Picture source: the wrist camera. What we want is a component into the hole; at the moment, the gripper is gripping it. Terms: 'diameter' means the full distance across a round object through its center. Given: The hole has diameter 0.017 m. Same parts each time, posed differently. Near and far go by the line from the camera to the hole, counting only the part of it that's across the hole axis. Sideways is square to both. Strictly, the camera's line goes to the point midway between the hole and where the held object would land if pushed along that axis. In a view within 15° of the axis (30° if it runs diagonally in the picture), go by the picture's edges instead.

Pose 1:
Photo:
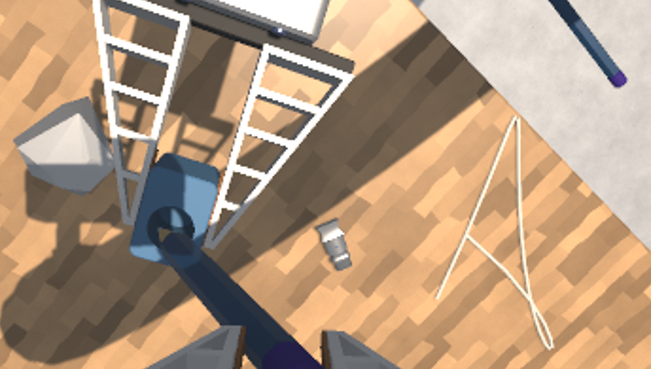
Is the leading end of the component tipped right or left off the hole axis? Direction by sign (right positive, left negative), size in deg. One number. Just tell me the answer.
-19.6
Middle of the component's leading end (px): (159, 229)
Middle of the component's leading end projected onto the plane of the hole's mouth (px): (159, 228)
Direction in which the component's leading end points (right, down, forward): [-0.43, -0.32, 0.84]

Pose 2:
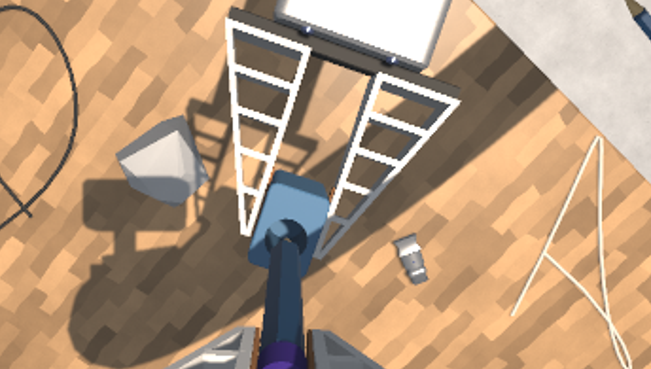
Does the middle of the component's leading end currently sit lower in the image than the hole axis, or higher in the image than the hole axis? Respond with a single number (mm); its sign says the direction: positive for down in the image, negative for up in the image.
-3.2
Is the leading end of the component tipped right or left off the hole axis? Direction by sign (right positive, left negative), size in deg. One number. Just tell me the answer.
0.0
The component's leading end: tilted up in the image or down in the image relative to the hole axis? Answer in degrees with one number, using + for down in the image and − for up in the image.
0.1
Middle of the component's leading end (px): (286, 238)
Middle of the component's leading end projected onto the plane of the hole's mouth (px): (286, 232)
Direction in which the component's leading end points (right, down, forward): [0.01, -0.29, 0.96]

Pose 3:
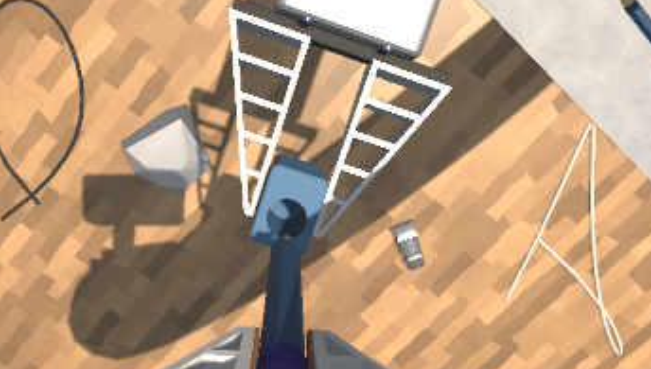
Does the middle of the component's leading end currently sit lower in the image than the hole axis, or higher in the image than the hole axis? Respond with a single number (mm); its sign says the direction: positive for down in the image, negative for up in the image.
0.0
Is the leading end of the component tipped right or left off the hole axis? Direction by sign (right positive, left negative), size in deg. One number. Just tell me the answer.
0.0
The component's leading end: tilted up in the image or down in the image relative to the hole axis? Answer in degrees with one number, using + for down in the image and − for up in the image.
0.0
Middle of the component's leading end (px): (286, 235)
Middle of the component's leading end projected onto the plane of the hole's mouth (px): (286, 218)
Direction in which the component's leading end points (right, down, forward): [0.01, -0.31, 0.95]

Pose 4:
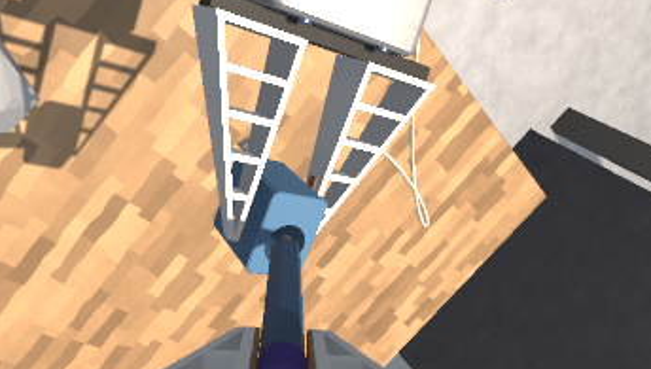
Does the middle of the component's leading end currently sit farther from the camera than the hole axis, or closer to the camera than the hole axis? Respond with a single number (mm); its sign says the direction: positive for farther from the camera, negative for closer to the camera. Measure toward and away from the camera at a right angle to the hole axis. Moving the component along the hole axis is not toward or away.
-3.4
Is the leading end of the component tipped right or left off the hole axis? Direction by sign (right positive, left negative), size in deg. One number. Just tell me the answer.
10.5
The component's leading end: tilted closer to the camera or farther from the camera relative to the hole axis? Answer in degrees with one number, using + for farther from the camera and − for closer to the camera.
28.8
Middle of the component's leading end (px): (286, 235)
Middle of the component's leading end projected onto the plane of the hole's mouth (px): (285, 235)
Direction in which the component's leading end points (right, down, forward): [0.01, -0.31, 0.95]

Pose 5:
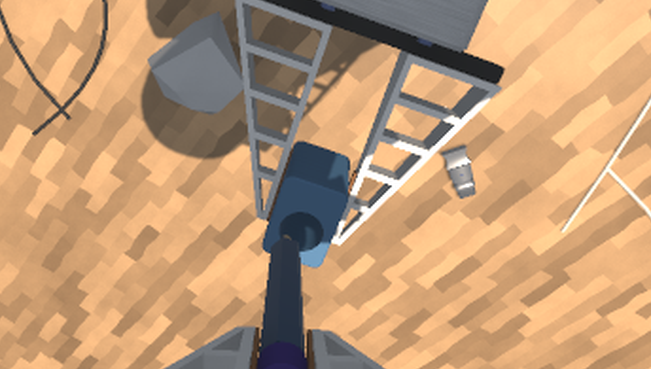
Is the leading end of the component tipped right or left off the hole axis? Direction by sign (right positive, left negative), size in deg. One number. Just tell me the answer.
-3.1
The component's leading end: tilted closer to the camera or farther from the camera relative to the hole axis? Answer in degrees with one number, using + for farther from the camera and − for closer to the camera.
15.3
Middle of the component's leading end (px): (286, 235)
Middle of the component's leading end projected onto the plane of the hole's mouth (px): (287, 230)
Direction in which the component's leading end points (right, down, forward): [0.01, -0.31, 0.95]

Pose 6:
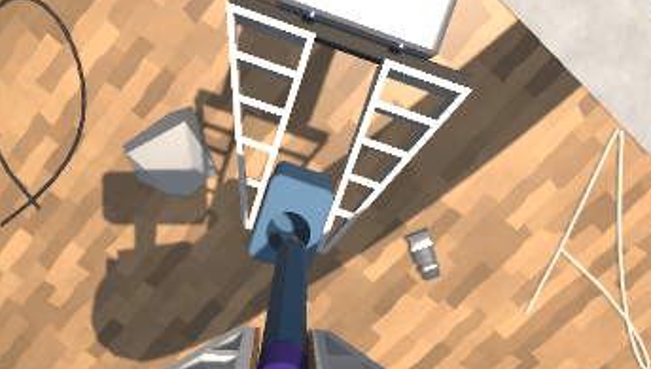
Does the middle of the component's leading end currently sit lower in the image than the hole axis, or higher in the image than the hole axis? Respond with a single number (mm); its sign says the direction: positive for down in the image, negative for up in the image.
0.2
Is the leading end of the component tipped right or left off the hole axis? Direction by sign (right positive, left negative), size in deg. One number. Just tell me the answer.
0.1
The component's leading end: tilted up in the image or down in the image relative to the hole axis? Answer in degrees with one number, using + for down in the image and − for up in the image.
0.1
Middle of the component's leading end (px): (294, 236)
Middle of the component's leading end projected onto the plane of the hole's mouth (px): (294, 234)
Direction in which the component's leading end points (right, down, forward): [0.04, -0.30, 0.95]
